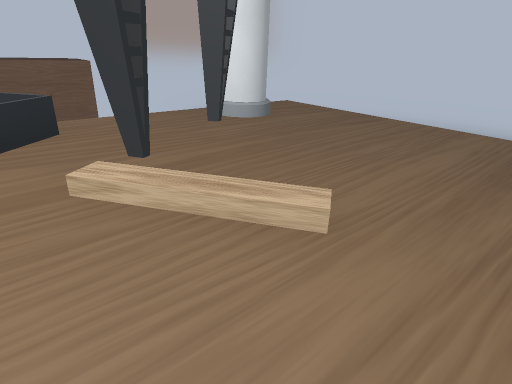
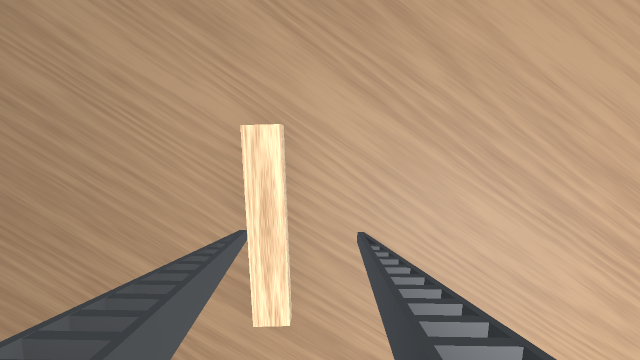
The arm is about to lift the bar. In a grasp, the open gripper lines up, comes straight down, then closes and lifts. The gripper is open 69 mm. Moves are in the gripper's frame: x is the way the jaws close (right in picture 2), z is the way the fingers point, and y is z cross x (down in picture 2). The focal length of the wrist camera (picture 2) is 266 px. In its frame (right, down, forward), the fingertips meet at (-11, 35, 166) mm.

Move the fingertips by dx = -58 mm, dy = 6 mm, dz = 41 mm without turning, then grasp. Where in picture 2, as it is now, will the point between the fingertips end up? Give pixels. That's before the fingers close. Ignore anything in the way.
(231, 224)

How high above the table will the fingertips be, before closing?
9 mm

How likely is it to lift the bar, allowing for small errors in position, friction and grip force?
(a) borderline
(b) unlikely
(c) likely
b
